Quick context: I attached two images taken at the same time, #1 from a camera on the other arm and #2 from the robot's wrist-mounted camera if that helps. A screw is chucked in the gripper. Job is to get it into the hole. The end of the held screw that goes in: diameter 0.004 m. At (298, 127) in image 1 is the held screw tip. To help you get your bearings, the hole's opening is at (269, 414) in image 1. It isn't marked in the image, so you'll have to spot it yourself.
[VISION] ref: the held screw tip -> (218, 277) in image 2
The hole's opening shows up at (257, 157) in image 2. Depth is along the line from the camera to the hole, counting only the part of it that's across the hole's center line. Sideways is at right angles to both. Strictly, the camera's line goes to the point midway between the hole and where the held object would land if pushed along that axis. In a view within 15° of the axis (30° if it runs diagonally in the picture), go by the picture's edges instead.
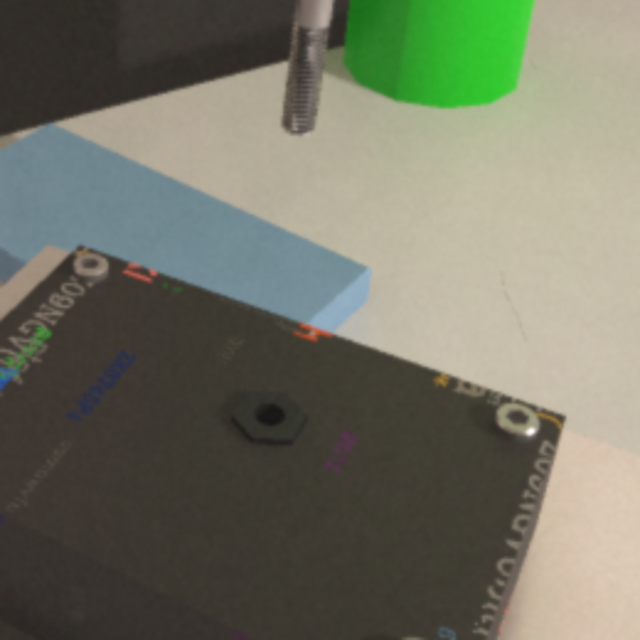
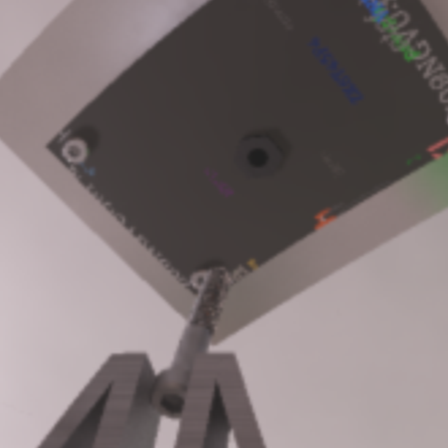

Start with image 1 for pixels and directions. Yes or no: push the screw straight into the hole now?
No. Tilt the screw's back end 2° to the left, pivoting on its tip. Then guide it straight in.
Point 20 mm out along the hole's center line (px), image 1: (279, 298)
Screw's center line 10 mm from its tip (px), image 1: (308, 51)
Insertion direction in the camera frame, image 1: [0.01, 0.85, 0.52]
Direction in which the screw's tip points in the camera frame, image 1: [-0.02, 0.84, 0.55]
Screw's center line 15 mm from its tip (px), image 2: (194, 342)
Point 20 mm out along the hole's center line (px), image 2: (242, 199)
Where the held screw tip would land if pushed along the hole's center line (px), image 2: (258, 160)
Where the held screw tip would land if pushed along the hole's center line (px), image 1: (273, 412)
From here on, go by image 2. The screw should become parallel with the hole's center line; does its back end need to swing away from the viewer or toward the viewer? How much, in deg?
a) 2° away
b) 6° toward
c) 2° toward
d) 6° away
c
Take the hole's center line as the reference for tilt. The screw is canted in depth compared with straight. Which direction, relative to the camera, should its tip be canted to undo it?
Away from the camera
